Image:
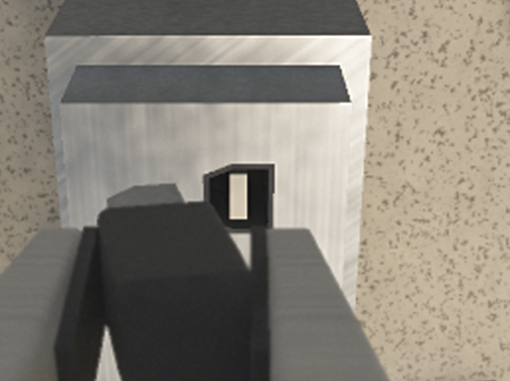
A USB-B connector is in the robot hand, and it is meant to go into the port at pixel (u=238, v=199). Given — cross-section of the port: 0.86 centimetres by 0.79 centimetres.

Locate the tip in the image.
[142, 220]

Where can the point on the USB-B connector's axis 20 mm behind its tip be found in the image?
[169, 289]

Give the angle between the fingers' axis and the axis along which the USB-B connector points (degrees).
15.8

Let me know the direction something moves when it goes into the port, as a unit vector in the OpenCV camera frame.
[-0.01, -0.49, 0.87]

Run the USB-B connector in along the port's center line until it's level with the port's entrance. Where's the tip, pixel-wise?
[157, 135]

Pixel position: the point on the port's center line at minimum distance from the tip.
[240, 294]

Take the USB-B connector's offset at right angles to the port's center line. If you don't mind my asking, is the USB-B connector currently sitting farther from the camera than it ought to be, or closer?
closer

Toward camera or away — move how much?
8.0 mm away from the camera.

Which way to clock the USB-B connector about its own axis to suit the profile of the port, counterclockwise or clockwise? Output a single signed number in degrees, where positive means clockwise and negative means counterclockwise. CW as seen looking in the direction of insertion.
0.0

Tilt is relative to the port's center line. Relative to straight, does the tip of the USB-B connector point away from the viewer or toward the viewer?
away

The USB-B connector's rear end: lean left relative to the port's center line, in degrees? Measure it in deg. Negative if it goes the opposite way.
-11.0
